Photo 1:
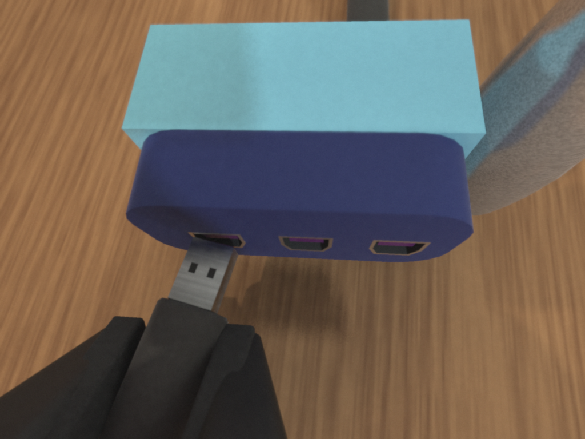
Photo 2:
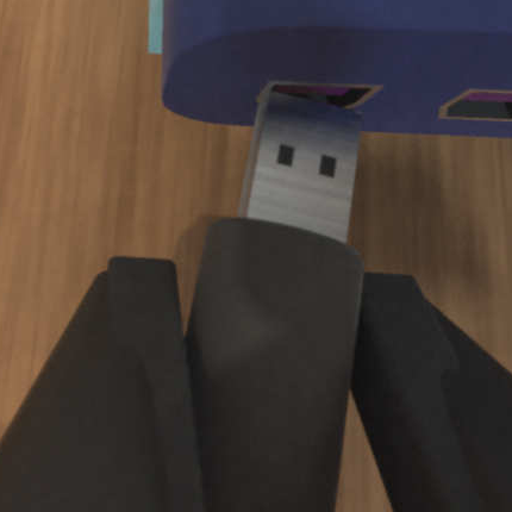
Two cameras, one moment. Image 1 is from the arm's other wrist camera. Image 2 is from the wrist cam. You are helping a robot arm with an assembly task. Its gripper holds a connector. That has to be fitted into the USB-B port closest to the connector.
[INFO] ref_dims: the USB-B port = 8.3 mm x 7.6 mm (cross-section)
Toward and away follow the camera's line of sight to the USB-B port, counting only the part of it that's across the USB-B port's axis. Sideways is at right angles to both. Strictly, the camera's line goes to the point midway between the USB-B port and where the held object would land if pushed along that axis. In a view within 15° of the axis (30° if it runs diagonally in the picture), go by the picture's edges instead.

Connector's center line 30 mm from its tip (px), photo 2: (245, 468)
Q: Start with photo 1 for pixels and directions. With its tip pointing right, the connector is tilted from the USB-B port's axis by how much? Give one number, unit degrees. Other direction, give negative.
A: +12
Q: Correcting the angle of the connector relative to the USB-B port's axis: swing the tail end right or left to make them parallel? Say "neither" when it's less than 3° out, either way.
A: Right
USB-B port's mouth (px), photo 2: (311, 98)
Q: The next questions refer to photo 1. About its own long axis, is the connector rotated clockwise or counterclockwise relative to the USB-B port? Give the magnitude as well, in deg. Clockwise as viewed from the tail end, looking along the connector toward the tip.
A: Clockwise, 2°
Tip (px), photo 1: (218, 247)
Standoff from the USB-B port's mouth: 1 mm
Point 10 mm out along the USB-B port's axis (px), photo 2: (317, 208)
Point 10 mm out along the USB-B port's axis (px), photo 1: (212, 293)
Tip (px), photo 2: (303, 112)
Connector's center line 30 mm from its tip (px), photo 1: (152, 418)
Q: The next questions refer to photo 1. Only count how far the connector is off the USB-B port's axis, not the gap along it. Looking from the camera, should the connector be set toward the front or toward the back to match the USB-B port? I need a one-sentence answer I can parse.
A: It should be set toward the front.
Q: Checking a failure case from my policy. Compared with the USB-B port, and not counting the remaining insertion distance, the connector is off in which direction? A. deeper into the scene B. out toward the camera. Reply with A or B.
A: A
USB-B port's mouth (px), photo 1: (220, 240)
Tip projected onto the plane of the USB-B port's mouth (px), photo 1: (219, 241)
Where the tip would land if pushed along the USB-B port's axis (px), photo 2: (302, 101)
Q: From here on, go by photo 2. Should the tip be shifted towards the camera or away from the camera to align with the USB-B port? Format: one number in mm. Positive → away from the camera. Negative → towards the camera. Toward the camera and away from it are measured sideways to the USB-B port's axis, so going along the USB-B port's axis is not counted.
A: -1
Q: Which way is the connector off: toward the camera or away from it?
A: Away from the camera, 1 mm.
